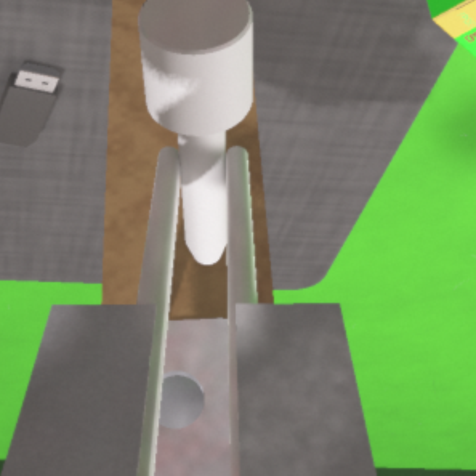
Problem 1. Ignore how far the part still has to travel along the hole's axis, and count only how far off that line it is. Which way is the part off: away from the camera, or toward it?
away
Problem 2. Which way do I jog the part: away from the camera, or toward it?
toward
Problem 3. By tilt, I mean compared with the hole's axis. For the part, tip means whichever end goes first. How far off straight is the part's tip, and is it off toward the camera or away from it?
8°, toward the camera
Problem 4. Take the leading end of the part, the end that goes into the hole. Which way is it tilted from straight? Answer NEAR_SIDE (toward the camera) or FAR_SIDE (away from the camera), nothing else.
NEAR_SIDE
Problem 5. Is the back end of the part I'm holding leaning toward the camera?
No.
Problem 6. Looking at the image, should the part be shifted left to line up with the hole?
Yes
